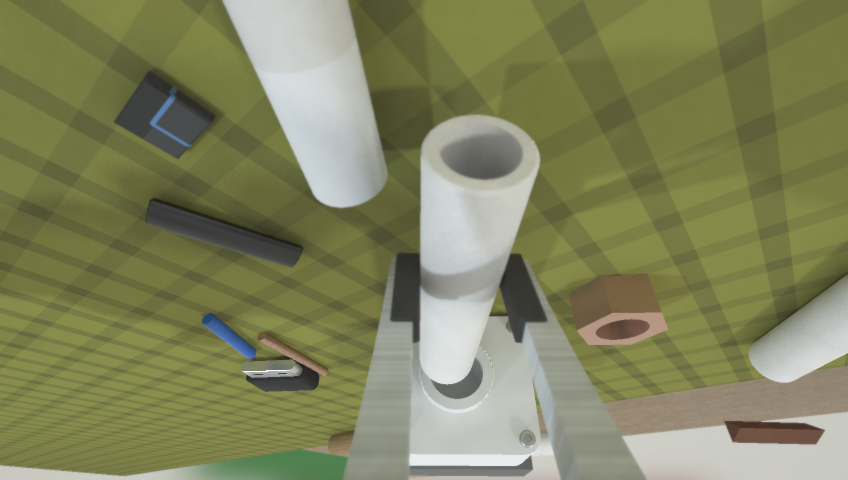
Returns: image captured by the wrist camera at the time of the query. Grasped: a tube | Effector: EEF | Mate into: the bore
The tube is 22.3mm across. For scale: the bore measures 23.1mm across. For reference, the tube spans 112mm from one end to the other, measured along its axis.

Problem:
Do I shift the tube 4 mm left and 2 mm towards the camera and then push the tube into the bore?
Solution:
No. That move goes the wrong way. Swing the tube's tail end 4° left, pivoting on its tip. Shift the tube 4 mm right and 2 mm towards the camera. Then slide it straight in.

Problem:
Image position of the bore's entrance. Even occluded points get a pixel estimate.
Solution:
[456, 371]

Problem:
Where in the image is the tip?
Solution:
[446, 356]

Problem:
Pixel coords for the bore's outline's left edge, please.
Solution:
[429, 370]

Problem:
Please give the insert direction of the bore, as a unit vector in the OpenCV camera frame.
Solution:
[0.05, 0.59, 0.80]

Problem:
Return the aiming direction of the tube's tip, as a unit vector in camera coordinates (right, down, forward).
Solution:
[-0.01, 0.59, 0.81]

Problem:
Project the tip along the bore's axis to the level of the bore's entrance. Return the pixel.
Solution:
[446, 365]

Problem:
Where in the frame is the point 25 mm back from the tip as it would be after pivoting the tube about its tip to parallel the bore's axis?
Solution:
[445, 332]
